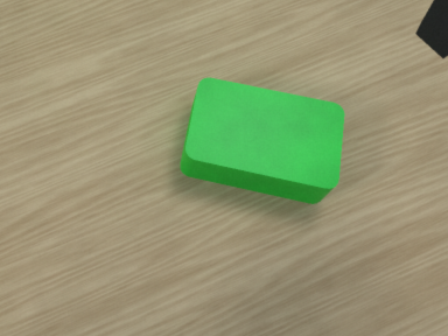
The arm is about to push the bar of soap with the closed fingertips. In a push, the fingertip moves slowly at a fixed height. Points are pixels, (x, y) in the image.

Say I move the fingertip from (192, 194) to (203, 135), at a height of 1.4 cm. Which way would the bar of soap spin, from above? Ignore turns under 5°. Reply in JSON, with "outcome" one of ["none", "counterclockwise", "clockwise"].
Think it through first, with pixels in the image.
In the image, it goes mostly up.
The center of mass is at (260, 140).
The push's line passes left of the center of mass.
Pushing up, left of the center of mass, turns it clockwise.
Answer: {"outcome": "clockwise"}
